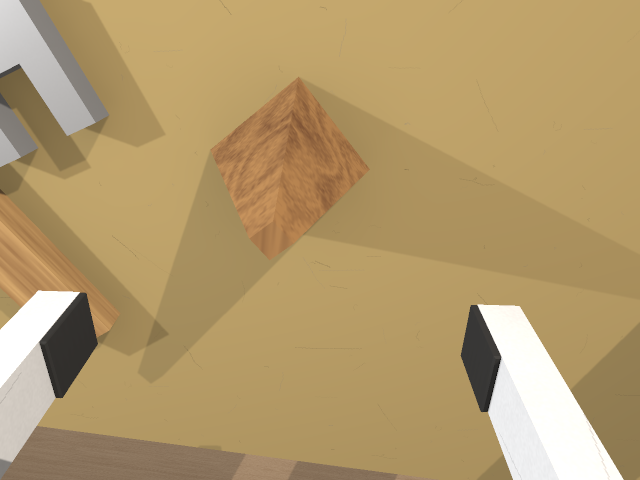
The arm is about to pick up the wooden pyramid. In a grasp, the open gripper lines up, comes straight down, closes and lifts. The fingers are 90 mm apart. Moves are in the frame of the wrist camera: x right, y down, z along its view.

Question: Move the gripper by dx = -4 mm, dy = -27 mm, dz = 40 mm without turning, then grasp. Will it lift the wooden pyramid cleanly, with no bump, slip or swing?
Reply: Yes
